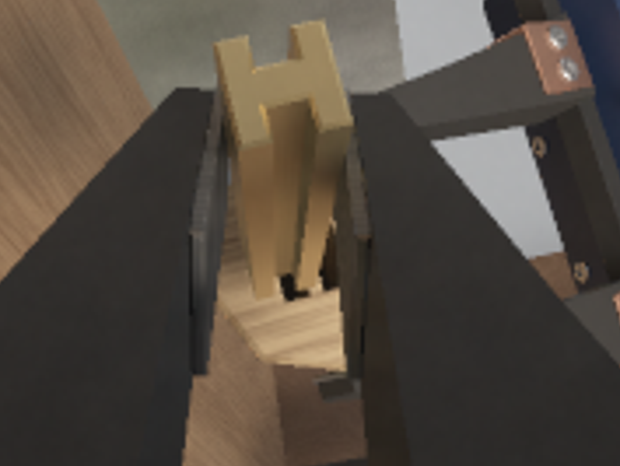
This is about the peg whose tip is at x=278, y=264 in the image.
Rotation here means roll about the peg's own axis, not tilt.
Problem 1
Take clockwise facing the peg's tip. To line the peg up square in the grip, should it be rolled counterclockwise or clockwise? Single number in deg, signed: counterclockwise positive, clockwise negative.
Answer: +15
